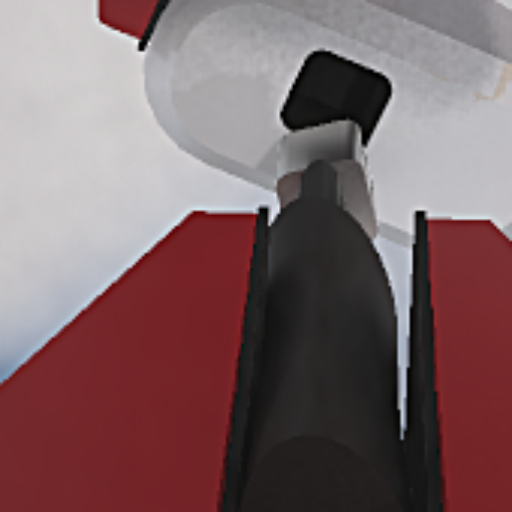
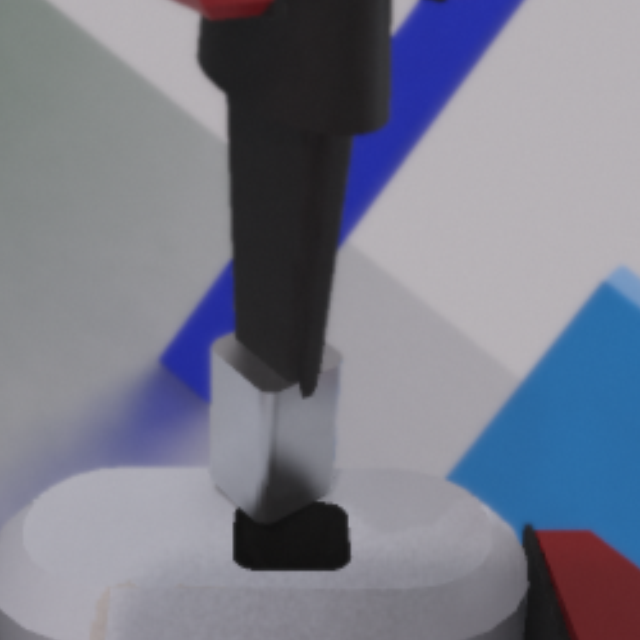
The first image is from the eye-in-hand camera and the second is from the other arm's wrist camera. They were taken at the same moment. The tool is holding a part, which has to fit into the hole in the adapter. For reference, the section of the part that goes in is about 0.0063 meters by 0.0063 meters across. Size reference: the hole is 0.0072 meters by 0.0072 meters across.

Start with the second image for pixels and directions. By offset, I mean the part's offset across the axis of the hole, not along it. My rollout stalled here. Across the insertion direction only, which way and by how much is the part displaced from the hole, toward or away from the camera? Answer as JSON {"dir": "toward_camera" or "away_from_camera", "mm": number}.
{"dir": "away_from_camera", "mm": 5}
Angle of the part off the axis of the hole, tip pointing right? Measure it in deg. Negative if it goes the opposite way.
-2
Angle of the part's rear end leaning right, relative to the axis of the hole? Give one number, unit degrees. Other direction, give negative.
+2
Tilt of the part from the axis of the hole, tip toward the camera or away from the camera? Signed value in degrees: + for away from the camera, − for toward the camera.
+9
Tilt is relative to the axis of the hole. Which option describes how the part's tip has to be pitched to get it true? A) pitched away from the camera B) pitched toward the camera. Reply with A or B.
B
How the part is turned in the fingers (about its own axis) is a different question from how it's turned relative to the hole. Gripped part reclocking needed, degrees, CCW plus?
-15°
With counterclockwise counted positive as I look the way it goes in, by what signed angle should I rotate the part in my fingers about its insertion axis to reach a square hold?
-15°
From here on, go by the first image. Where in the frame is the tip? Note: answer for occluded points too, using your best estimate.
(326, 164)
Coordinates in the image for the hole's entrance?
(336, 102)
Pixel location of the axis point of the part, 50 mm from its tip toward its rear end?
(332, 476)
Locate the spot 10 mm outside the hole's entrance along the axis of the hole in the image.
(332, 160)
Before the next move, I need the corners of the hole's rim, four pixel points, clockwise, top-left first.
(312, 44), (398, 80), (359, 160), (274, 124)
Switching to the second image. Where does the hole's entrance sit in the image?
(291, 535)
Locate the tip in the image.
(270, 482)
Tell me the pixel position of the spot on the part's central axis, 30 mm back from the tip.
(291, 65)
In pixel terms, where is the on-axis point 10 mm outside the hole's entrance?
(293, 393)
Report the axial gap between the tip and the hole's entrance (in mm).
1 mm
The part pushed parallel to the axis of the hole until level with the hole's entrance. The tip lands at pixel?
(270, 492)
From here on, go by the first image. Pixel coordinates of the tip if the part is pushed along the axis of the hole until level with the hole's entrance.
(326, 160)
